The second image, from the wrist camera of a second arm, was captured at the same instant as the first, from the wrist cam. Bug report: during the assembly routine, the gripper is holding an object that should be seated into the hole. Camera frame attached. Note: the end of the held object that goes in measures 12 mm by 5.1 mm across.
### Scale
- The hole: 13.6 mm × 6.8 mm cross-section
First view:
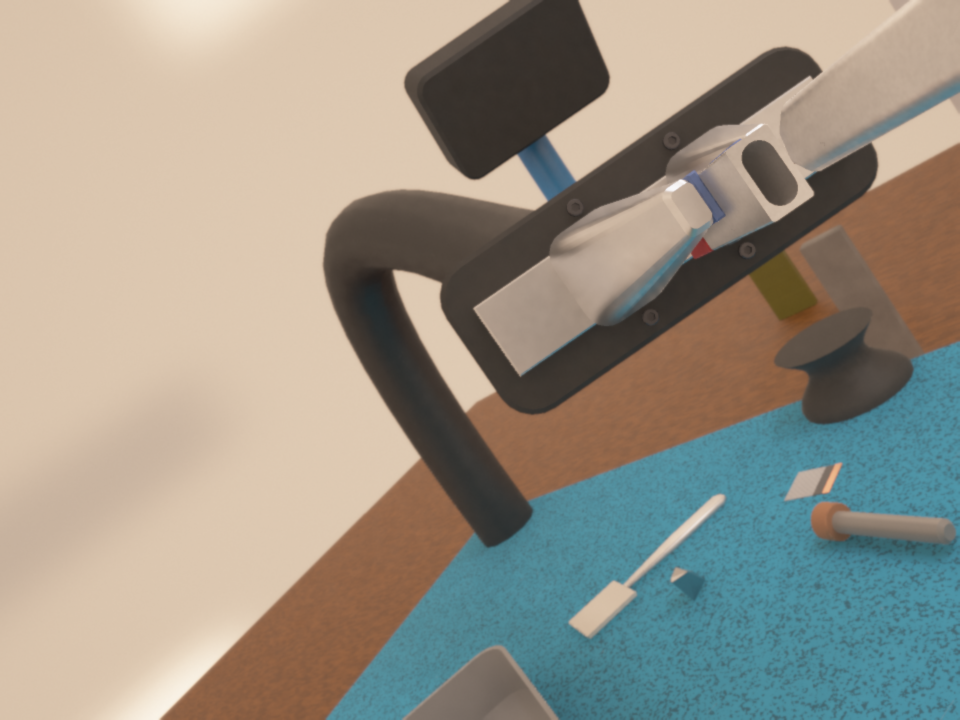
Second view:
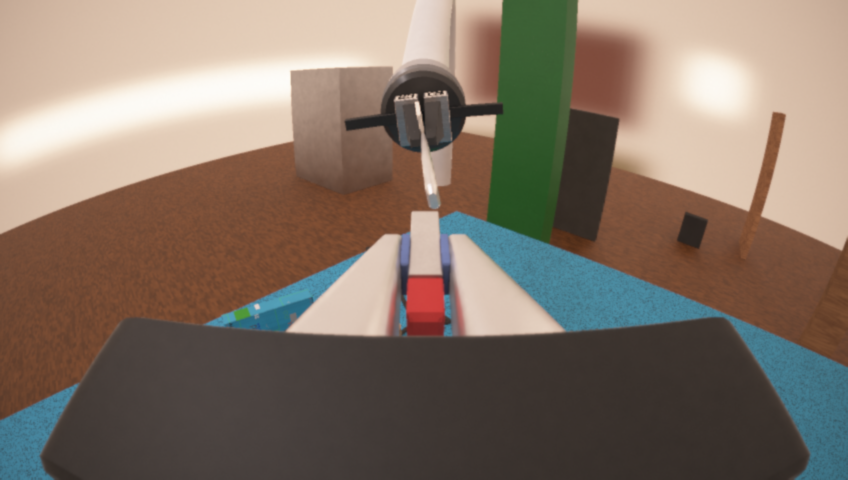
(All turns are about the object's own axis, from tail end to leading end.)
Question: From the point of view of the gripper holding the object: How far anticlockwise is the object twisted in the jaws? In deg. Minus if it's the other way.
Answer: -5

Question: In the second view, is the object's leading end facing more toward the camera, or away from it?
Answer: Toward

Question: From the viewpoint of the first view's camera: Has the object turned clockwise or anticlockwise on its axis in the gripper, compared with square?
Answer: Clockwise

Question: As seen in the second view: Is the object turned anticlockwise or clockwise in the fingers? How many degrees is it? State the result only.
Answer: 5° anticlockwise

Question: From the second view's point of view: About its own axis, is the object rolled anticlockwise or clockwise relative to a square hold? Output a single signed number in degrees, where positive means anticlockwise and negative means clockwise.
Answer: 5
